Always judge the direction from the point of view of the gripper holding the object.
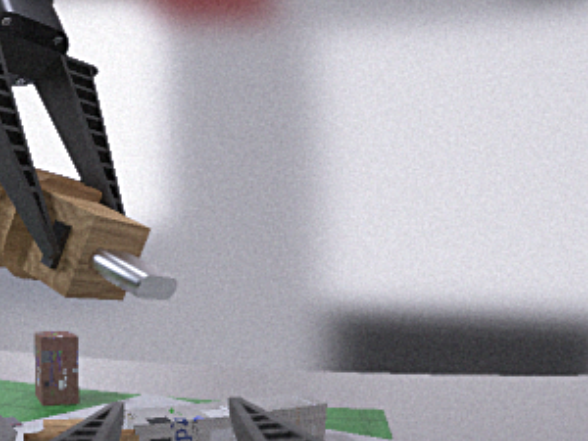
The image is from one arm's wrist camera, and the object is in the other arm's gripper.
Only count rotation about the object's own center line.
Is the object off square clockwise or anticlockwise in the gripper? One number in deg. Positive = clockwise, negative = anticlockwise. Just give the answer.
-5
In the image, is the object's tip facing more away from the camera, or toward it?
toward
